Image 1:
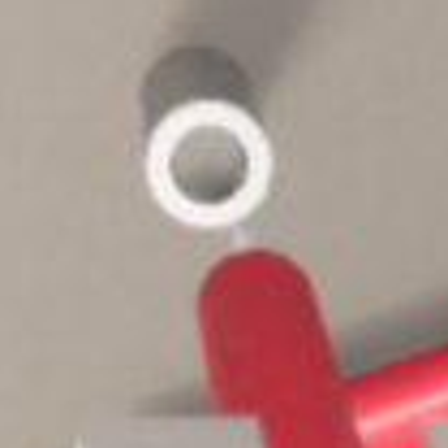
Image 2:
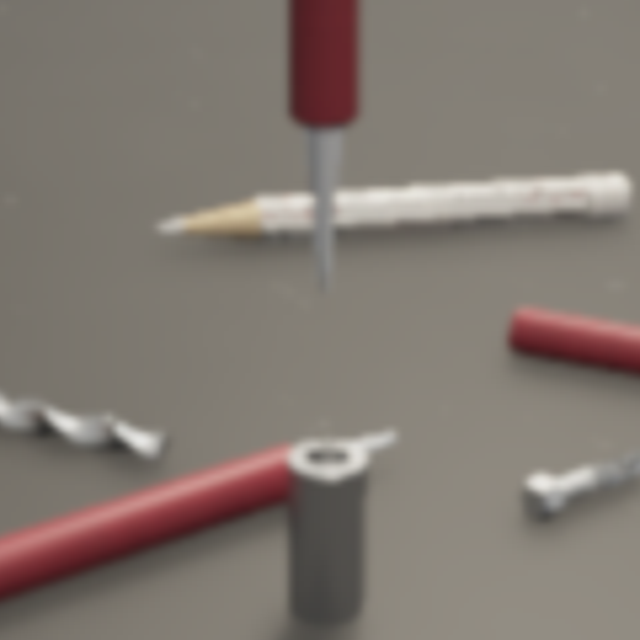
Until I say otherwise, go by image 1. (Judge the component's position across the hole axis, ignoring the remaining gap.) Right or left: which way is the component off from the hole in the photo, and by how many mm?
Right, 1 mm
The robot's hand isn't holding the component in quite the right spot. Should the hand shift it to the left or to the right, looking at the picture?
It should shift it to the left.
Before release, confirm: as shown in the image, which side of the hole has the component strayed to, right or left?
Right
